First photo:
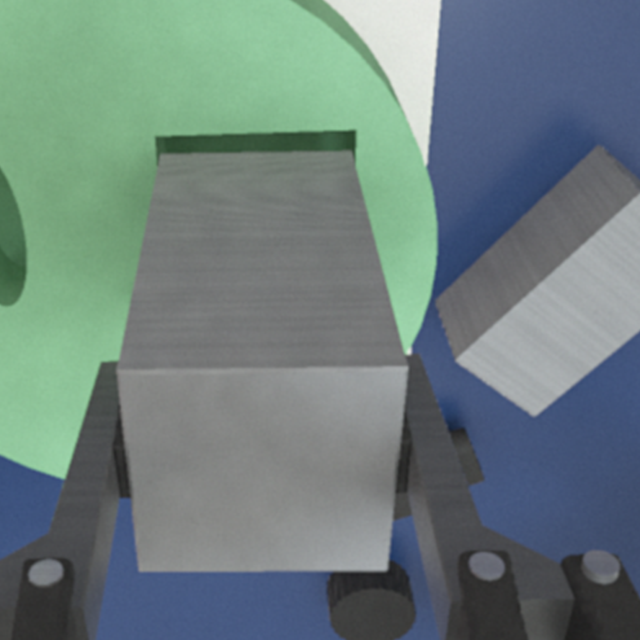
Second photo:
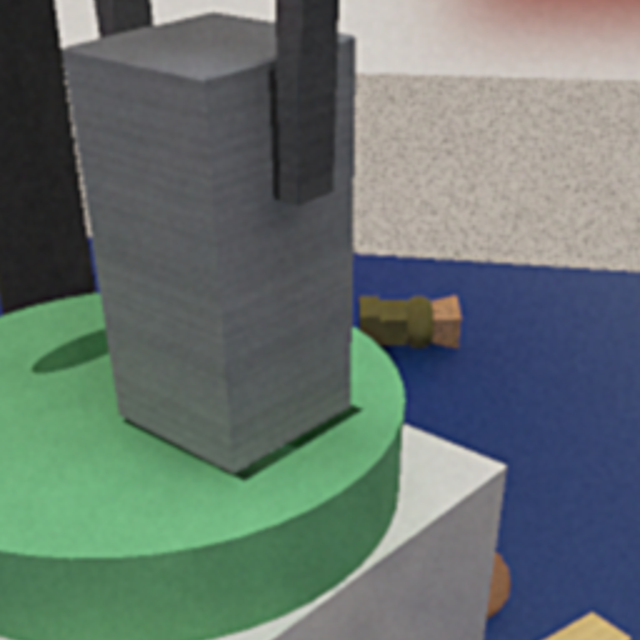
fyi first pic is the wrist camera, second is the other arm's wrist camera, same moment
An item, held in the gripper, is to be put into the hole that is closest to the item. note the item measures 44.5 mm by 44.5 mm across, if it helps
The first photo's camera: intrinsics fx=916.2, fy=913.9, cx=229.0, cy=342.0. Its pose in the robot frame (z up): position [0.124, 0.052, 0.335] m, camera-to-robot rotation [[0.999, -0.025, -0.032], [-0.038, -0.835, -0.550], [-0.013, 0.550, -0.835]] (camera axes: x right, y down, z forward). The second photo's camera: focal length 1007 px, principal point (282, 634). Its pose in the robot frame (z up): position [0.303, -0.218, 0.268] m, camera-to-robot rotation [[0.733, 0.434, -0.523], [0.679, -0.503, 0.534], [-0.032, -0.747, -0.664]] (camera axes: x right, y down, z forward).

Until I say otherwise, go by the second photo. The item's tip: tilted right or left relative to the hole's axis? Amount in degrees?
0°

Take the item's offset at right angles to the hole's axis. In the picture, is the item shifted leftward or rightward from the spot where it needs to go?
It's shifted leftward.

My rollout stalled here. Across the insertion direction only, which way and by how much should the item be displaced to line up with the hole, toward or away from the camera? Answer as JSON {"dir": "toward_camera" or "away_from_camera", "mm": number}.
{"dir": "away_from_camera", "mm": 1.5}

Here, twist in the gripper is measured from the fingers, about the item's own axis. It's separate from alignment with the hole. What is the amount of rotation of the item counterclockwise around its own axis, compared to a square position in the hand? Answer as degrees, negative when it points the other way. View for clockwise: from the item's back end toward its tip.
-1

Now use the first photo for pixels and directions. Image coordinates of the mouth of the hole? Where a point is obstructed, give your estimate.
(257, 224)

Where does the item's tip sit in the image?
(256, 237)

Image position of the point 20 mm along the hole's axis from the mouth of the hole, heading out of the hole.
(258, 263)

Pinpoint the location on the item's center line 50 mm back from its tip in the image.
(259, 350)

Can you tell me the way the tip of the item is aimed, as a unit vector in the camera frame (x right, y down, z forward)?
[0.01, -0.55, 0.83]

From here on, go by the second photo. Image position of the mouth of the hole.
(243, 415)

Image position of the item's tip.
(235, 412)

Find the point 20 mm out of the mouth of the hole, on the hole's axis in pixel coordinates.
(238, 346)

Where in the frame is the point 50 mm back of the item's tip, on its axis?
(221, 225)

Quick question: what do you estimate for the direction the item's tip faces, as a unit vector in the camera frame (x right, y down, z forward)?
[0.03, 0.75, 0.66]

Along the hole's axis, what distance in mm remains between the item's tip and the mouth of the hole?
1.8 mm

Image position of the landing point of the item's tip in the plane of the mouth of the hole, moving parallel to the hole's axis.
(235, 418)

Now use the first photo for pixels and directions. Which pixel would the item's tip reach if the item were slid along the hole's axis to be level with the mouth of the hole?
(256, 233)
